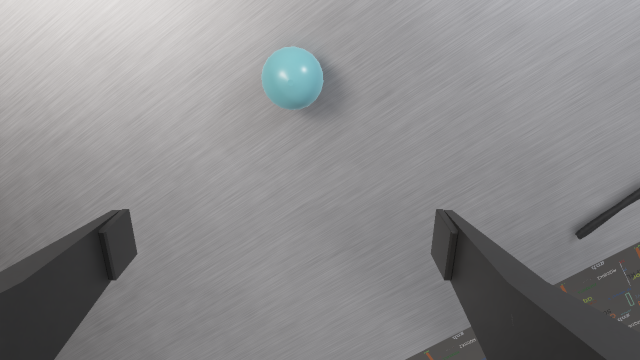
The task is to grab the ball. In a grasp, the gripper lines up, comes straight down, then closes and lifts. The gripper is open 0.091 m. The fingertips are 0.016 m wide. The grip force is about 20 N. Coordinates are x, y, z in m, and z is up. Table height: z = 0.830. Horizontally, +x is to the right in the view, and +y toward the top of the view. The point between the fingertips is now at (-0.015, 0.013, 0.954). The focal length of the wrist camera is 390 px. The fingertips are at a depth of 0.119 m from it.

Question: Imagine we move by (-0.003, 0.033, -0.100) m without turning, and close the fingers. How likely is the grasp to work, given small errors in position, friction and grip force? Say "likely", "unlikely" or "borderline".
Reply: borderline

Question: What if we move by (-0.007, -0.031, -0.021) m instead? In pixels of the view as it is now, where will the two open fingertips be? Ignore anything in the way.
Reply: (152, 278) and (390, 278)

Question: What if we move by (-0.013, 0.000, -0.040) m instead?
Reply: (146, 183) and (373, 184)

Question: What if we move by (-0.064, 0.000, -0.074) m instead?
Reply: (69, 158) and (258, 158)

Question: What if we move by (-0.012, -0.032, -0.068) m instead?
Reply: (181, 224) and (364, 224)
